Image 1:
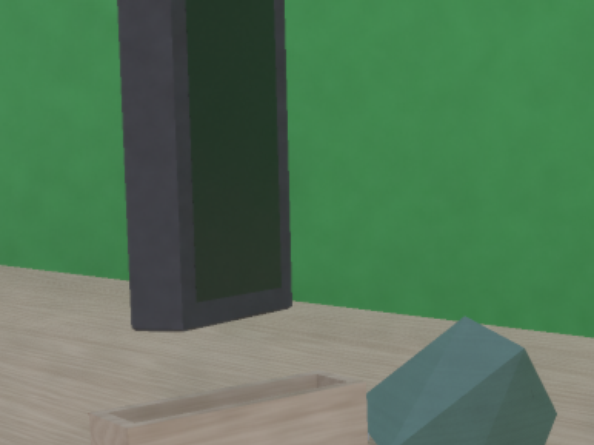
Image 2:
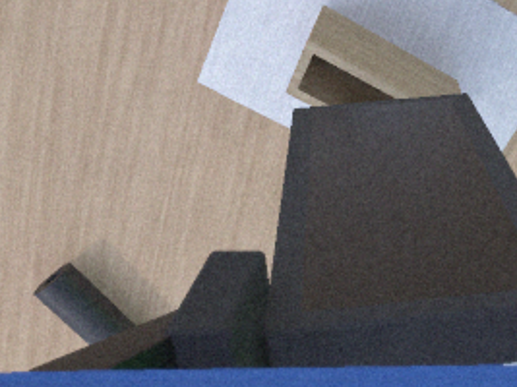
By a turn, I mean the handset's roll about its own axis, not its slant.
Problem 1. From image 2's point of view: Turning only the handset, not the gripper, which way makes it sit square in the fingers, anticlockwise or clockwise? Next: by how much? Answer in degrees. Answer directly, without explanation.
3 deg clockwise
